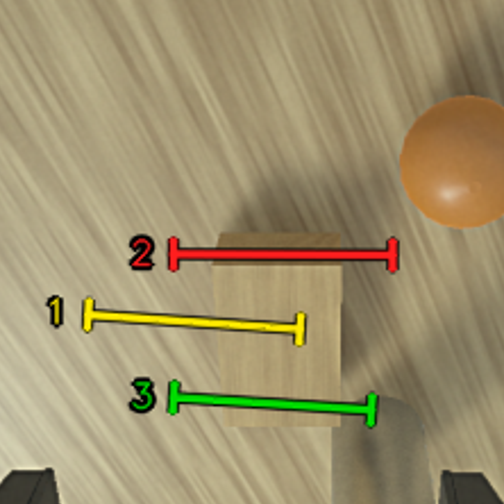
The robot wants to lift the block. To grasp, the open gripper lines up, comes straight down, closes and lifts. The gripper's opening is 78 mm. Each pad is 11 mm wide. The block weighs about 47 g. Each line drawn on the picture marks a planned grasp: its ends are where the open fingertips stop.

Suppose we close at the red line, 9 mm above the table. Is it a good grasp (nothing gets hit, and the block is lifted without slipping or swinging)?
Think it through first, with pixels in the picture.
Open fingertips: [173, 254] and [392, 255]
Way in: clear.
The fingers overlap it by 18 mm from their tips.
Width at the pads: 43 mm
Once gripped, the pads press on it head-on.
Weight: about 47 g
Center of mass: [281, 331], 31 mm horizontally from the middle of where it's gripped
The pads can hold that.
Answer: Yes.
